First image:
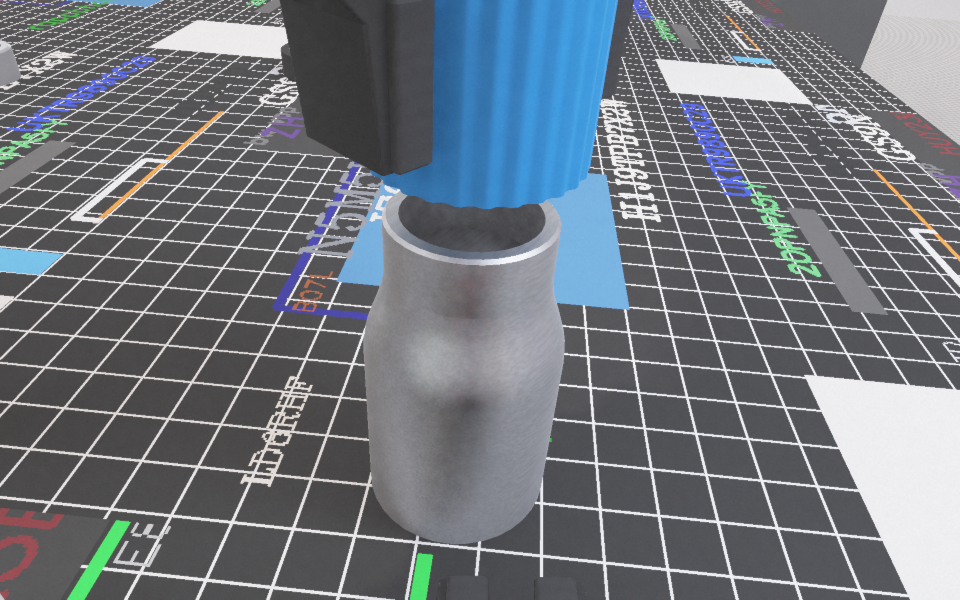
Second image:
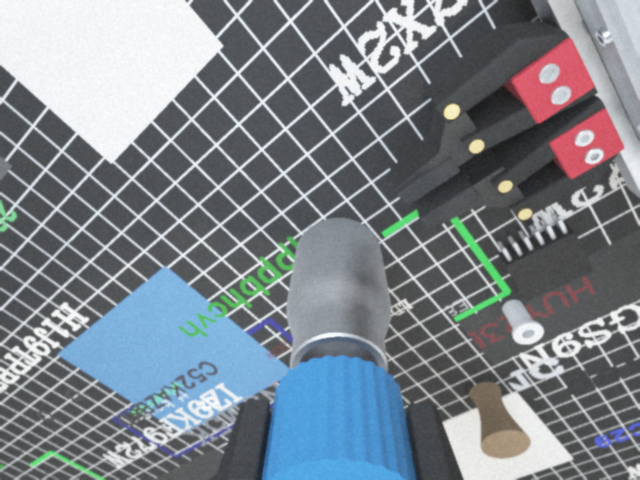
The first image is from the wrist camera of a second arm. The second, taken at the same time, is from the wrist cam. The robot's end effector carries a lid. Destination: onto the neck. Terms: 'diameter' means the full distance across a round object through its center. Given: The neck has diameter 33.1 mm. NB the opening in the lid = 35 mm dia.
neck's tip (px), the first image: (472, 212)
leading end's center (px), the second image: (337, 400)
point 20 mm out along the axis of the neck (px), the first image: (478, 106)
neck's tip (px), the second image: (338, 370)
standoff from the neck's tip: 11.5 mm
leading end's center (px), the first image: (477, 154)
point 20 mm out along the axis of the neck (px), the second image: (338, 425)
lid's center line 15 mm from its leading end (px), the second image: (338, 447)
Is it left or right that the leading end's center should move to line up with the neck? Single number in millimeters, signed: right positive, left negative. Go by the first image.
-0.2
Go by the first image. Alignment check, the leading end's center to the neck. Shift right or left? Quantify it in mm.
left, 0.2 mm
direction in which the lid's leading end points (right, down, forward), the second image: [0.03, -0.50, 0.86]
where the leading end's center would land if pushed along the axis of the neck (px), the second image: (337, 370)
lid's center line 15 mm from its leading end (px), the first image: (481, 66)
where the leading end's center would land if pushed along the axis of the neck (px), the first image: (473, 212)
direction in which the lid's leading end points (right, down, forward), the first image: [-0.05, 0.80, 0.59]
